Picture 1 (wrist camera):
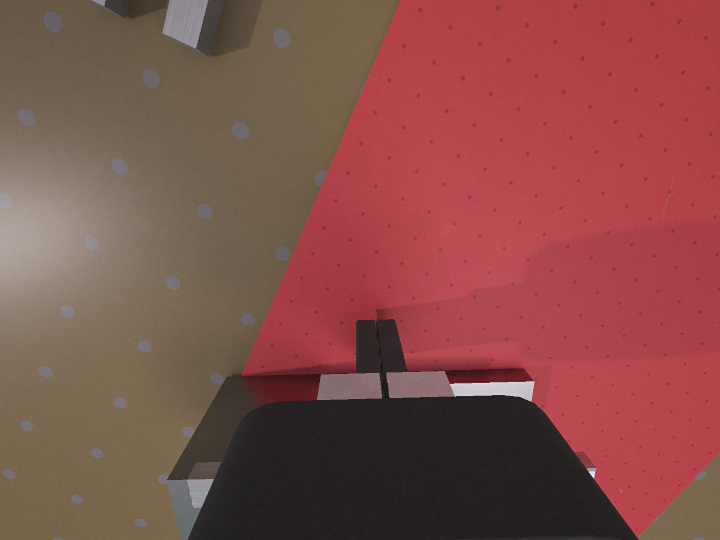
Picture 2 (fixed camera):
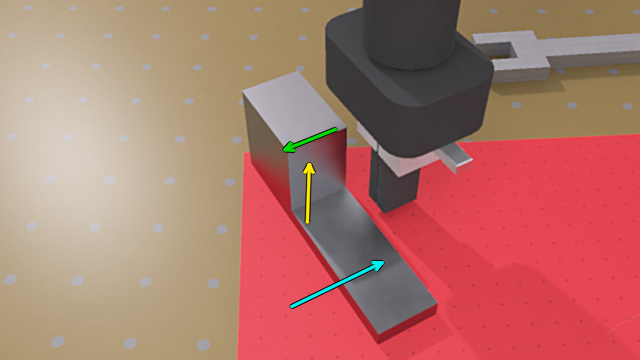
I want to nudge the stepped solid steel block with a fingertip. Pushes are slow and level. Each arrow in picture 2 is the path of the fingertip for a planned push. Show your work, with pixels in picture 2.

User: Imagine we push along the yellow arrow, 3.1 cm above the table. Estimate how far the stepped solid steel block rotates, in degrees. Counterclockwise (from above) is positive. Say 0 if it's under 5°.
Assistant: Center of mass: [309, 171]
Path: [307, 222] to [309, 164]
The line of the push goes through the center of mass.
That leaves almost no lever to turn it.
Answer: 0
